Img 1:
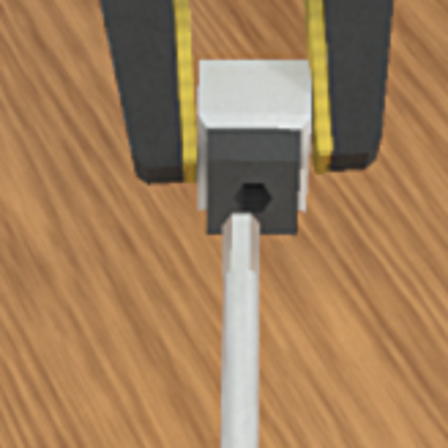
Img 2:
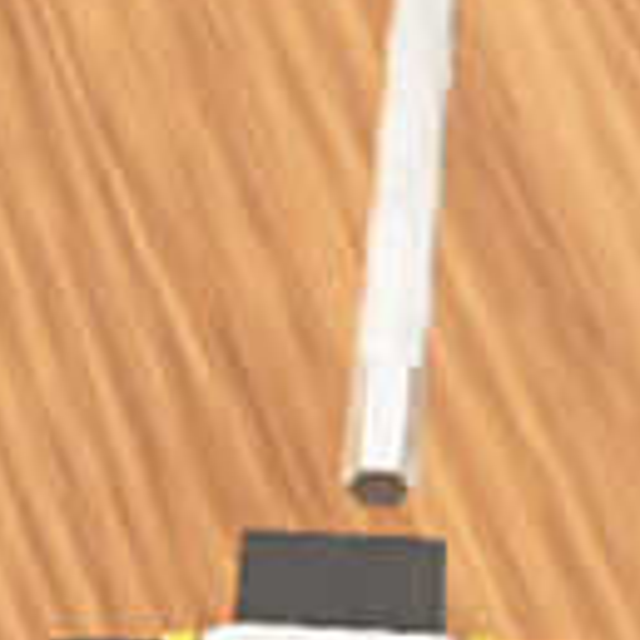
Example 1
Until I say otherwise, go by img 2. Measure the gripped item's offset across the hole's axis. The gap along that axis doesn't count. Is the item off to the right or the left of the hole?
It's off to the right.
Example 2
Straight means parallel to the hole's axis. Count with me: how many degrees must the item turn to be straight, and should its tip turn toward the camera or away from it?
14 degrees, away from the camera.
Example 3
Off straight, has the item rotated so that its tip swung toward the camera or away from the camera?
Toward the camera
